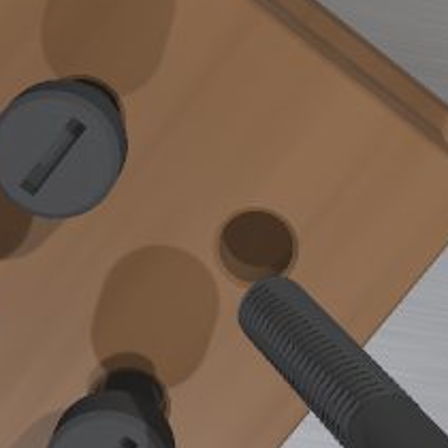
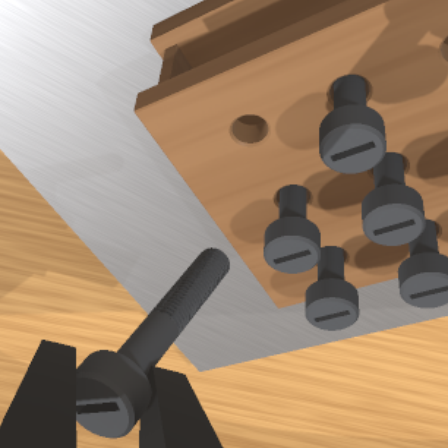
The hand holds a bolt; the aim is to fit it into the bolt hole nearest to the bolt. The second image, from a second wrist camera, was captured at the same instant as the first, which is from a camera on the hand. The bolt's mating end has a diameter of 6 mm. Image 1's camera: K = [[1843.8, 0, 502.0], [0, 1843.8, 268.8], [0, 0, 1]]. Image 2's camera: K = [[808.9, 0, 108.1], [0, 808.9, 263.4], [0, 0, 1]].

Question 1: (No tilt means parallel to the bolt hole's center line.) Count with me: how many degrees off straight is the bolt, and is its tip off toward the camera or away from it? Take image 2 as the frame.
15.9 degrees, away from the camera.

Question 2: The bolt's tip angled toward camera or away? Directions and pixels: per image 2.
away
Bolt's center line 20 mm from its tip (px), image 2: x=167, y=320
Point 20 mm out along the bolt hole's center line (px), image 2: x=244, y=198
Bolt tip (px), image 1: x=271, y=308
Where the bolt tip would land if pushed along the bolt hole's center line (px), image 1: x=286, y=207
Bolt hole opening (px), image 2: x=250, y=130
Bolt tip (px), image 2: x=215, y=261
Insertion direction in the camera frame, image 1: [-0.08, -0.27, 0.96]
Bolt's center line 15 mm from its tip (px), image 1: x=345, y=388

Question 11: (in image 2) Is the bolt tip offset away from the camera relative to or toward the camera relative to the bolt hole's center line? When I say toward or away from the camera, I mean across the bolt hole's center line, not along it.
Away

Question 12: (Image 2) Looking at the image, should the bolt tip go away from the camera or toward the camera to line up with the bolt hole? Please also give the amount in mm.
3 mm toward
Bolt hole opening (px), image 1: x=255, y=248

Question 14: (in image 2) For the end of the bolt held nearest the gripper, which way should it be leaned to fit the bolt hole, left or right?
right

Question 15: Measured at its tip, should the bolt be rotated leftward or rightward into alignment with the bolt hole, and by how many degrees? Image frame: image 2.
Leftward, 18.8°
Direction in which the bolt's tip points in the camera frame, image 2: [0.48, -0.47, 0.74]
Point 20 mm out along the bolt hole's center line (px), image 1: x=243, y=308
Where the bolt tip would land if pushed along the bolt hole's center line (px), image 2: x=227, y=140

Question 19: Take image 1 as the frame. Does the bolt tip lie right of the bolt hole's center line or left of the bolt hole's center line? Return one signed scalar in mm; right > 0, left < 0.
3

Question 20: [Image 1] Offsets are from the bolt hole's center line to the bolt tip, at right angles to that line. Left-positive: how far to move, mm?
3 mm

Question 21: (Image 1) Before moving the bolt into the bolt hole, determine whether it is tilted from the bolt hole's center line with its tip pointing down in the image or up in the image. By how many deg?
7.8° up
